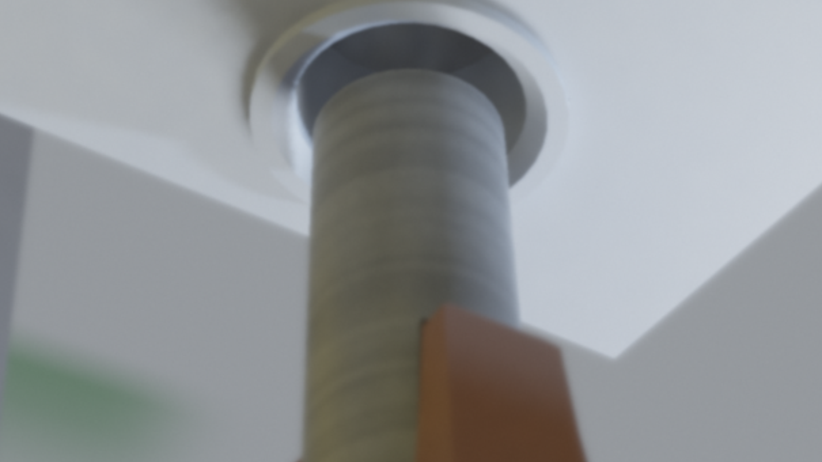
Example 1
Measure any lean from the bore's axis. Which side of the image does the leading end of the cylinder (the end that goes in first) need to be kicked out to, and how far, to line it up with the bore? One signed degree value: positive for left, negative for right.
-2°
